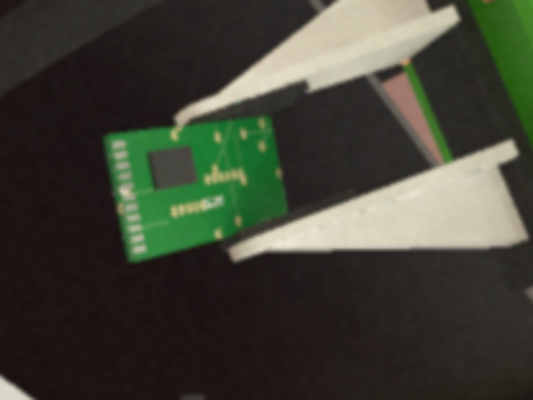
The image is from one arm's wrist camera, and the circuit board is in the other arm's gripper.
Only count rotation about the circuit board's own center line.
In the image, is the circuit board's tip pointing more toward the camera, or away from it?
Toward

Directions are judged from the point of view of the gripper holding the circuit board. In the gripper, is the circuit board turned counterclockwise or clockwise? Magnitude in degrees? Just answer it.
13° counterclockwise

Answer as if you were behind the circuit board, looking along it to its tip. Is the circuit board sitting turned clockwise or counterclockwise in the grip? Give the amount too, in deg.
13° counterclockwise

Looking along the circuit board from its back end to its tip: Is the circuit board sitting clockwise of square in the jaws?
No
